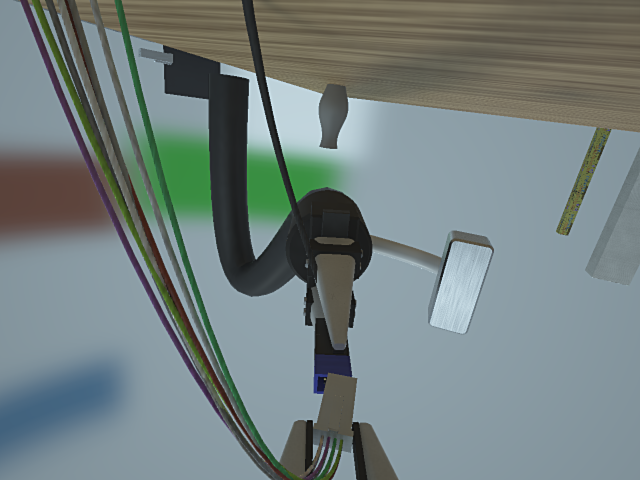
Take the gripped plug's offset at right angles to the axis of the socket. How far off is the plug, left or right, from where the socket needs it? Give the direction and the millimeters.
4 mm right

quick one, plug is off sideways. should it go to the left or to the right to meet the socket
to the left

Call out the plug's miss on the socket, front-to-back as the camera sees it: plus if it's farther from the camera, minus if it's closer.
-3 mm

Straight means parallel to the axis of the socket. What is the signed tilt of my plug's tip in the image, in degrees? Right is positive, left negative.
11°

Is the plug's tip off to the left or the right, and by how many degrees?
The right, 11°
